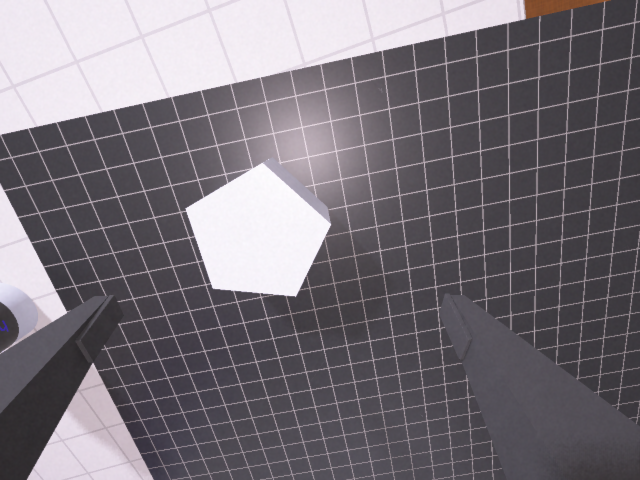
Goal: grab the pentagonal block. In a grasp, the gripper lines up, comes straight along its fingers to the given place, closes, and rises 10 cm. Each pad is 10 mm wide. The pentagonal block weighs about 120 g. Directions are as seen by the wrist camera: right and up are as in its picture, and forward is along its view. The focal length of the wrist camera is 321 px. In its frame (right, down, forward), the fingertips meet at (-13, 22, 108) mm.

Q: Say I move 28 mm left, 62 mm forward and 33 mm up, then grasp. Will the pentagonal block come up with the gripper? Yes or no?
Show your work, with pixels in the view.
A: Open fingertips: (140, 219) and (345, 219)
Their height above the table: 27 mm
Way in: clear.
The fingers overlap it by 14 mm from their tips.
Width at the pads: 70 mm
Once gripped, the pads press on it about 5° from head-on.
Weight: about 120 g
Center of mass: (263, 227)
The pads can hold that.
Answer: Yes

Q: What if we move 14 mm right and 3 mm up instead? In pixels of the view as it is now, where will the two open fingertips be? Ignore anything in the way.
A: (163, 296) and (483, 294)

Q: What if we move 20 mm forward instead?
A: (151, 294) and (423, 293)

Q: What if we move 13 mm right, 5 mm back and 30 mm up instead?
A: (150, 214) and (487, 215)

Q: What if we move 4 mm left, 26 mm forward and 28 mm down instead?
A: (148, 359) and (408, 356)
